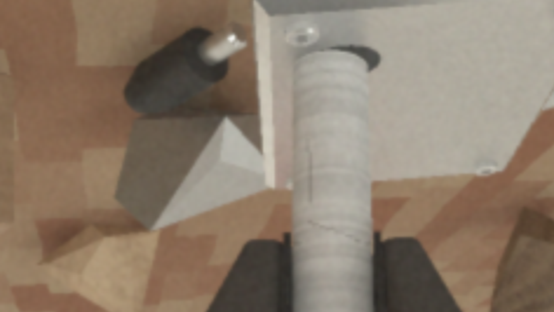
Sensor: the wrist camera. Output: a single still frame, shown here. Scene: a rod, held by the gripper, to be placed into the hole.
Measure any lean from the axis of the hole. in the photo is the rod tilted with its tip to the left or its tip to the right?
right

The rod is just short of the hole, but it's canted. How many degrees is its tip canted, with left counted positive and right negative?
-4.9°

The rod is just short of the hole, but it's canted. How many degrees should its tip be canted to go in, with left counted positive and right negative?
+4.9°

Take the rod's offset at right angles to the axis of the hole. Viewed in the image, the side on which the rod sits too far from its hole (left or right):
Left

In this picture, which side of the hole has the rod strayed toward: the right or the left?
It has strayed toward the left.

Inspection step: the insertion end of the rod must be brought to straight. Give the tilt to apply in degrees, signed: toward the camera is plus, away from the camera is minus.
3.5°

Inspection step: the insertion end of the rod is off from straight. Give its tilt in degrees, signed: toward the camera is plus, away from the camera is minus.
-3.5°

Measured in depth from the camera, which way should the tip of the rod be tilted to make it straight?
Toward the camera
